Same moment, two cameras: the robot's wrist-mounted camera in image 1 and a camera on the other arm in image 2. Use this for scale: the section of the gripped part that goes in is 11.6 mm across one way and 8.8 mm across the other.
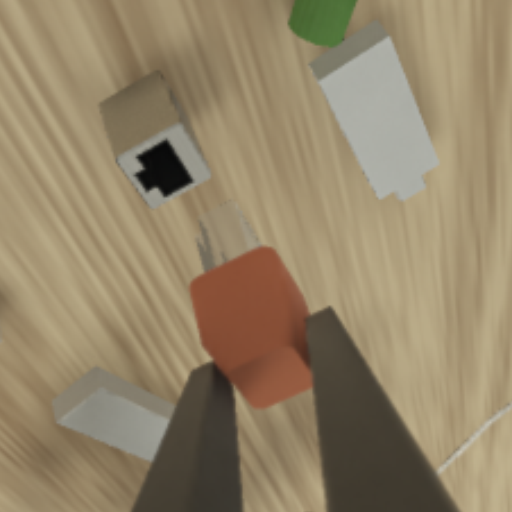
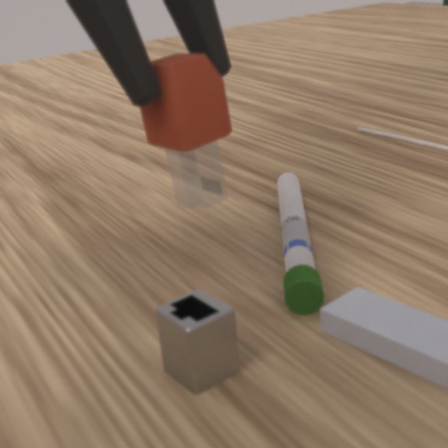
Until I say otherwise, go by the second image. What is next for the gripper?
Tilt the gripped part's tail end 5 deg right, pivoting on its tip. Move the gripped part 4.7 mm left and 6.0 mm closer to the camera. Then guide it straight in.
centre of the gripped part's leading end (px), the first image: [230, 229]
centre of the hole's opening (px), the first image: [165, 169]
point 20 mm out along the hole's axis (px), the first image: [191, 237]
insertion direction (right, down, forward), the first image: [-0.29, -0.76, 0.58]
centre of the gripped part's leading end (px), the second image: [202, 199]
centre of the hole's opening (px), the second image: [194, 308]
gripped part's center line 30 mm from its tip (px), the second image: [176, 72]
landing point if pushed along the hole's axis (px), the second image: [212, 293]
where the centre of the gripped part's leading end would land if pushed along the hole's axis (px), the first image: [193, 141]
